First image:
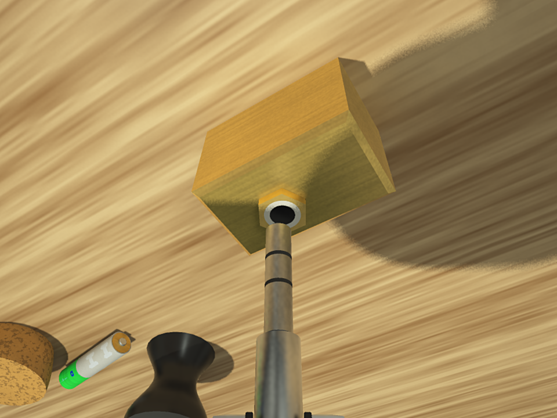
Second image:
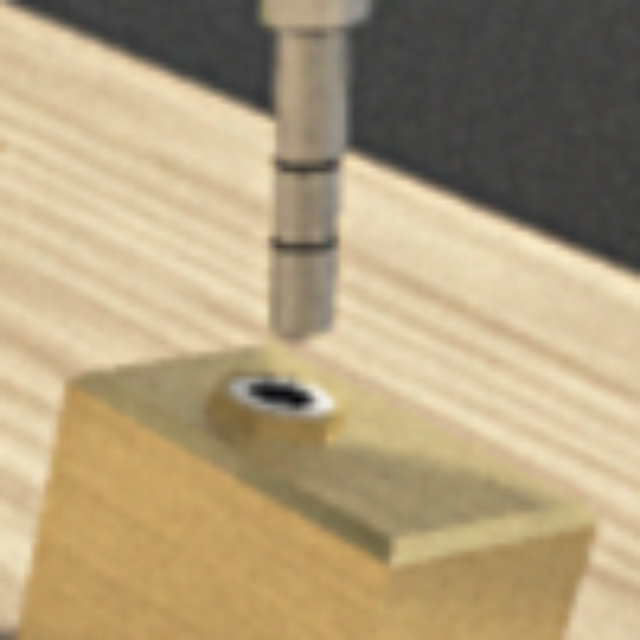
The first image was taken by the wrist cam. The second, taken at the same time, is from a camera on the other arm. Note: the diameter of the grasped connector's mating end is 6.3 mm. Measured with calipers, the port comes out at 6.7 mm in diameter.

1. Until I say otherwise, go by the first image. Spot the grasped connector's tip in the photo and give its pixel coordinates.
(278, 228)
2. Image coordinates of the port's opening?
(282, 215)
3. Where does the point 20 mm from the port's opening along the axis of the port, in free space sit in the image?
(281, 270)
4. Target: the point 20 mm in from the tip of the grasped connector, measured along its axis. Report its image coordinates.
(278, 298)
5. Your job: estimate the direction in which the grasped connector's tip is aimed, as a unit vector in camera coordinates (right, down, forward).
[0.00, -0.77, 0.64]
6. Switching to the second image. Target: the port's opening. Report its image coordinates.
(281, 395)
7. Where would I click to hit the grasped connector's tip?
(300, 333)
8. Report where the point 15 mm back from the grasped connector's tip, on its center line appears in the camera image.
(307, 178)
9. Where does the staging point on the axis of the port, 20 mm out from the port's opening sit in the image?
(330, 189)
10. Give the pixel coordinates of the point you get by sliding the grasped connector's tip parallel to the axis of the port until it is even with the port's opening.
(286, 392)
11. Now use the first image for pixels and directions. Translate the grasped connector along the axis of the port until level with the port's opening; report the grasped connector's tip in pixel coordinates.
(278, 213)
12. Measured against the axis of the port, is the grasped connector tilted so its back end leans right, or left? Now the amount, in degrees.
1° right
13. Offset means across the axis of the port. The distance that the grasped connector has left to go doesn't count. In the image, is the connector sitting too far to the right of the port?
No
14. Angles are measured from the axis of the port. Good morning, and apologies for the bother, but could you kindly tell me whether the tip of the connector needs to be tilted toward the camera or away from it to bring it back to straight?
Away
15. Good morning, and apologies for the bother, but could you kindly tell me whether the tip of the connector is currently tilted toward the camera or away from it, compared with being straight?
Toward
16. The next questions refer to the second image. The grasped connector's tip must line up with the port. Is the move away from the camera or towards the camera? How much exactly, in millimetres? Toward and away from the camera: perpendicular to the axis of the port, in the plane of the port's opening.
1.1 mm towards
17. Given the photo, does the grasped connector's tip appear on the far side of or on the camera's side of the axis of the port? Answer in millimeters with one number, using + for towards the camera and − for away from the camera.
-1.1
